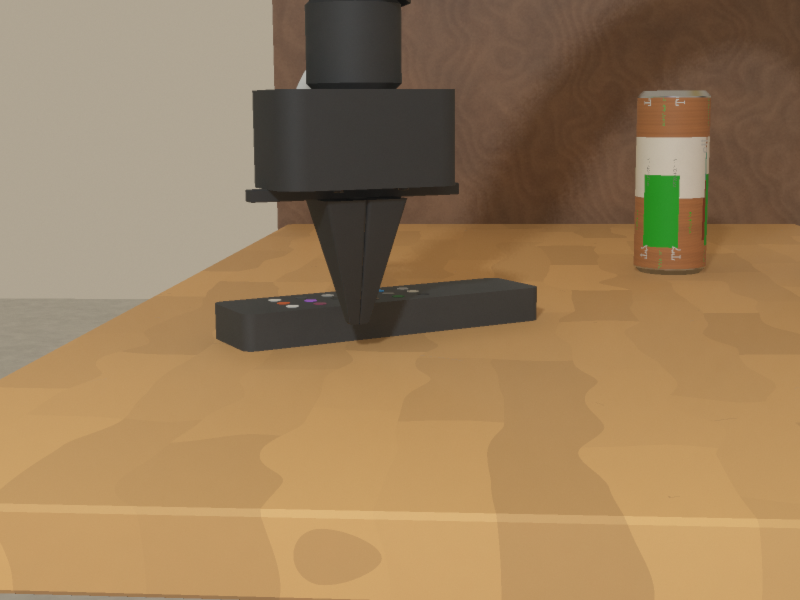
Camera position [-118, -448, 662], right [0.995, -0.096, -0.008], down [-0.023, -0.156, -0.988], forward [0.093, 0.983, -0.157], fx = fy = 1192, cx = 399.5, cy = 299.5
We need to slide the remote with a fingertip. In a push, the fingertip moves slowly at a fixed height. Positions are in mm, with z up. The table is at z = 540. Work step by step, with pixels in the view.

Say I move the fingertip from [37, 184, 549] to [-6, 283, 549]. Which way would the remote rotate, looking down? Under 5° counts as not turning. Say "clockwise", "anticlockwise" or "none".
Center of mass: [382, 311]
Path: [572, 317] to [468, 292]
Looking along the push, its line passes 83 mm right of the center of mass.
Pushing on the right turns it counterclockwise.
Answer: anticlockwise
